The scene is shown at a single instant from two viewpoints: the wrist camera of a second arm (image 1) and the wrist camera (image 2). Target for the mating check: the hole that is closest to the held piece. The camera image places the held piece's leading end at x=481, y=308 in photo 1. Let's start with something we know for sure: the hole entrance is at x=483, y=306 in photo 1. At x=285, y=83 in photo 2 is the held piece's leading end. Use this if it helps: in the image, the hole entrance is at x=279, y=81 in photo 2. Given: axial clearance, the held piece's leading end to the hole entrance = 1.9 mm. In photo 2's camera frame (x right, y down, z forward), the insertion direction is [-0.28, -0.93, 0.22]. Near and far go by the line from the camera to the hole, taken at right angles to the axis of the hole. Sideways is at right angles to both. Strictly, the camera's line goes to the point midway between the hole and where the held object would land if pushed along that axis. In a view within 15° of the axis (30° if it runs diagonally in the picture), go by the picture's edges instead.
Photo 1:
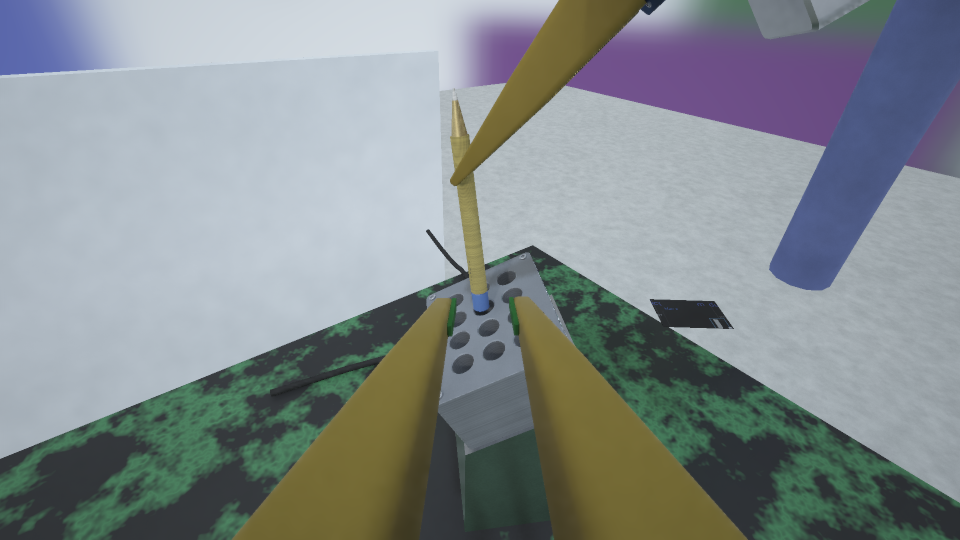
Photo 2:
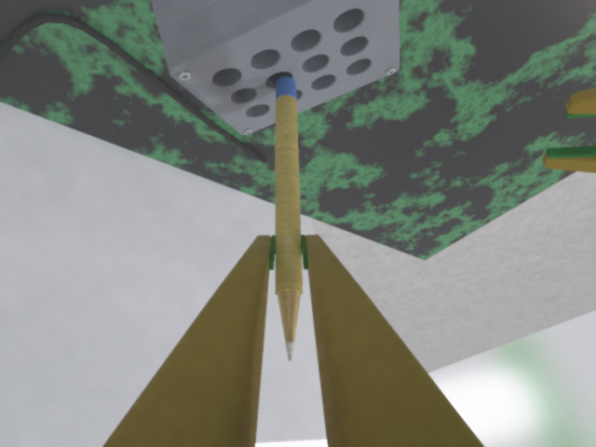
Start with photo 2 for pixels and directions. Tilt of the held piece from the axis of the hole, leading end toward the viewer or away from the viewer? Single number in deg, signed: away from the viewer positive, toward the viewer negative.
17
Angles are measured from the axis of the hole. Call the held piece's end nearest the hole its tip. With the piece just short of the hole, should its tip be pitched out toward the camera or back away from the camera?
Out toward the camera
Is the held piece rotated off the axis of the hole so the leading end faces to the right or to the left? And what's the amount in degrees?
12 degrees right
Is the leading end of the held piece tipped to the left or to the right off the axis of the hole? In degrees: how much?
12 degrees right
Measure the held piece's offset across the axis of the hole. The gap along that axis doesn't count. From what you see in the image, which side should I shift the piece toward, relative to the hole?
The left
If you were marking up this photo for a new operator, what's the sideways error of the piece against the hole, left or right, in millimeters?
Right, 2.9 mm
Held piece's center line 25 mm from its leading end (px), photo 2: x=286, y=120
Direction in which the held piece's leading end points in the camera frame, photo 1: [0.11, 0.90, 0.42]
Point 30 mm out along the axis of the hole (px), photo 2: x=295, y=133
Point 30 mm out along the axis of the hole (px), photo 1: x=464, y=274
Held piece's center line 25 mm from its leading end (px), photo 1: x=477, y=274
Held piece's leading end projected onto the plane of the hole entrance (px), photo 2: x=284, y=80
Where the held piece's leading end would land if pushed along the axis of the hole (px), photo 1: x=482, y=310
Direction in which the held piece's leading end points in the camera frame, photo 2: [-0.02, -0.88, 0.47]
